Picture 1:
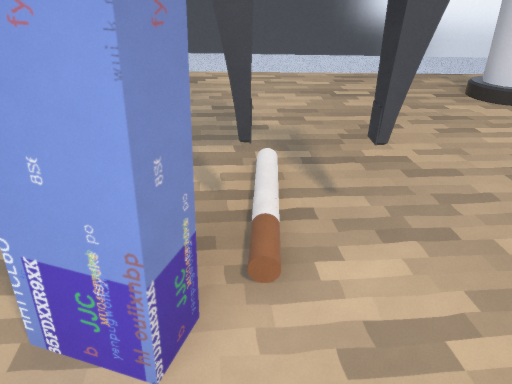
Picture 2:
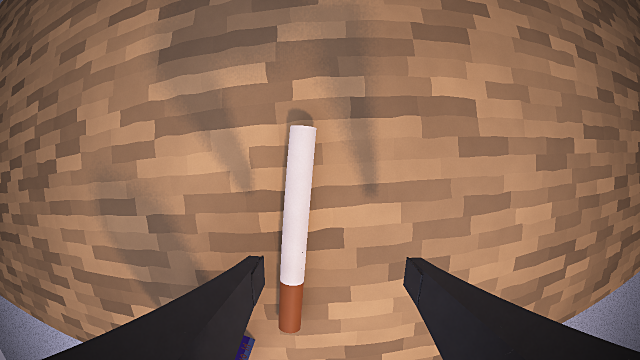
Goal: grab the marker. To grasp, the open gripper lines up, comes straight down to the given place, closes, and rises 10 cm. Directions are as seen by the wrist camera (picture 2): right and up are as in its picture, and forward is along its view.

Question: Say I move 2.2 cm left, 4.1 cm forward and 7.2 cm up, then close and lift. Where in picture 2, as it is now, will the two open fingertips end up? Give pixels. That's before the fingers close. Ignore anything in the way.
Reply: (244, 137) and (353, 139)

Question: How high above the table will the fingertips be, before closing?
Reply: 0.4 cm

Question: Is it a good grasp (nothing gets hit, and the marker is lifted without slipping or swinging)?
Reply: Yes
